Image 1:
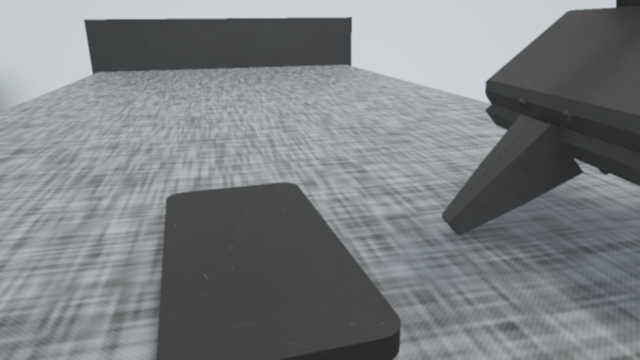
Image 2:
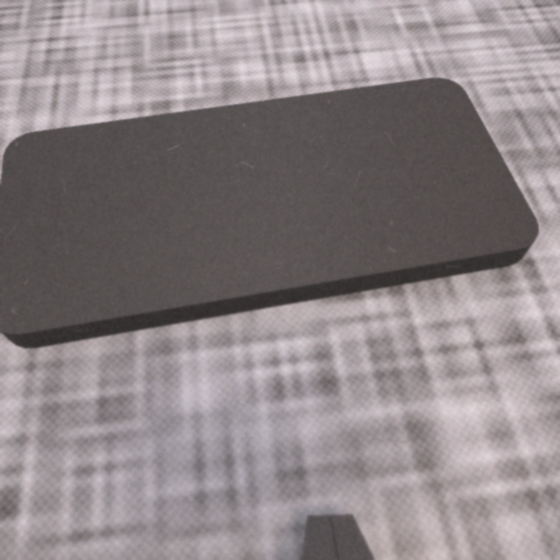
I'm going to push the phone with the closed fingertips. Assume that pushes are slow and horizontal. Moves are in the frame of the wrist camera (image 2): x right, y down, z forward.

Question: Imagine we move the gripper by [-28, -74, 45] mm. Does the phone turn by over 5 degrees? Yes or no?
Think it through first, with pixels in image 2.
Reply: The push goes from [329, 529] to [218, 199].
In image 2, it goes mostly up.
The center of mass is at [259, 195].
The push's line passes left of the center of mass.
Pushing up, left of the center of mass, turns it clockwise.
Answer: Yes
